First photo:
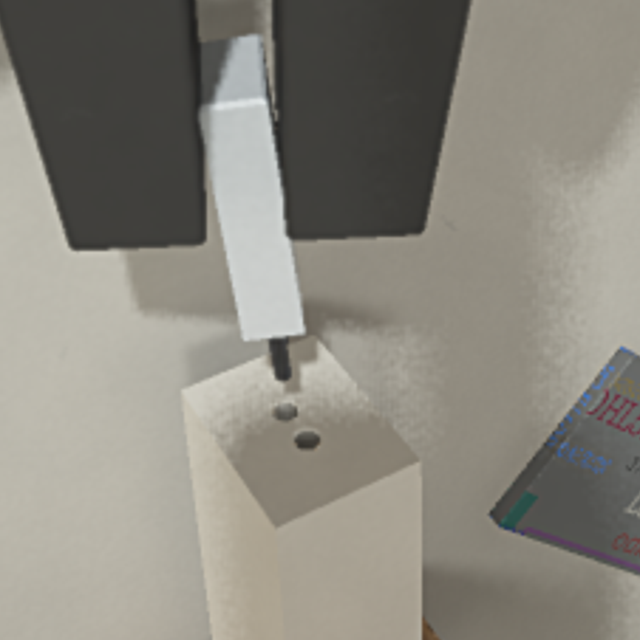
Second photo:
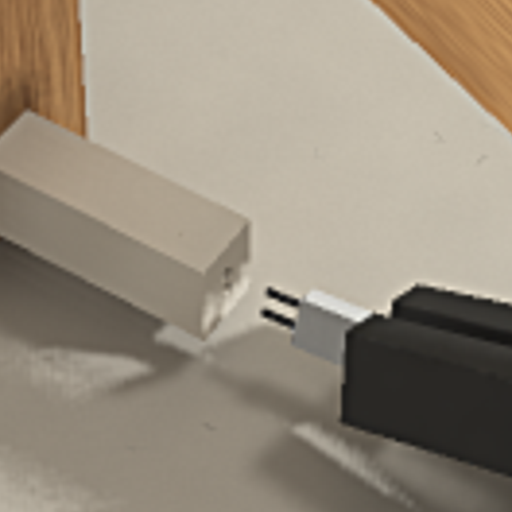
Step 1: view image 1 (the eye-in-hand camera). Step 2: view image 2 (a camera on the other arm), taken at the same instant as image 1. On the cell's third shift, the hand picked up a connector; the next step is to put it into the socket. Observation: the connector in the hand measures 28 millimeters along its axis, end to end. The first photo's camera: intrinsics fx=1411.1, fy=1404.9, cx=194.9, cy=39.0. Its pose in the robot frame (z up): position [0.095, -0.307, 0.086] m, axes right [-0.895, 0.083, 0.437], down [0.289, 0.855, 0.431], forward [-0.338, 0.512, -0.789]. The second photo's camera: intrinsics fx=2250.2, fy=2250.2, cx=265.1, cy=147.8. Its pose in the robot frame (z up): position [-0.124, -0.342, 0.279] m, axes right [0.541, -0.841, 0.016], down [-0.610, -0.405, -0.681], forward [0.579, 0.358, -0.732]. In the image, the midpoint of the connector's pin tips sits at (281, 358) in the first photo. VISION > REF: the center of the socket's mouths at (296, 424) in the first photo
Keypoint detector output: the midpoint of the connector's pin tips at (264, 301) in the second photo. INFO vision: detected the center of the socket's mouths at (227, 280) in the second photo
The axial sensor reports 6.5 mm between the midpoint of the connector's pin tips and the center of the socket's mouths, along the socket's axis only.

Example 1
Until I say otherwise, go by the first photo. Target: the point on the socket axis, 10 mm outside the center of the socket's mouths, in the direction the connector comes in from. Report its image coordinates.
(289, 330)
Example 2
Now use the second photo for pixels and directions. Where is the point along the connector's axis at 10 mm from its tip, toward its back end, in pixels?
(323, 325)
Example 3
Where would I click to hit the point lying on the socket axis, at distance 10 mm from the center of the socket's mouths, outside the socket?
(282, 309)
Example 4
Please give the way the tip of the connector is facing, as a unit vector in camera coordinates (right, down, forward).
[-0.89, -0.34, 0.31]
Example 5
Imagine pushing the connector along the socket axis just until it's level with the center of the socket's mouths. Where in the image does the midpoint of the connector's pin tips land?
(228, 283)
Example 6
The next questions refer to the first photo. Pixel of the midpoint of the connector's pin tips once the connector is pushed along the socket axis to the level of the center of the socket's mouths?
(286, 418)
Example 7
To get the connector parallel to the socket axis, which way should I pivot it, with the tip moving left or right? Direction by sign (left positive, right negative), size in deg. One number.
4
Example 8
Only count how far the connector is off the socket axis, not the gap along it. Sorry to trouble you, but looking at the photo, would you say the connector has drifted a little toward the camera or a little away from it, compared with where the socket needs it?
away
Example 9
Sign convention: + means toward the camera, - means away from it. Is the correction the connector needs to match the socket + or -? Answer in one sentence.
The correction is +.
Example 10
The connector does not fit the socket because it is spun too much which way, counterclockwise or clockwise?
clockwise
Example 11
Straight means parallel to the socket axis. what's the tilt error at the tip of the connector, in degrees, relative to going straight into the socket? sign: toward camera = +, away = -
-3°
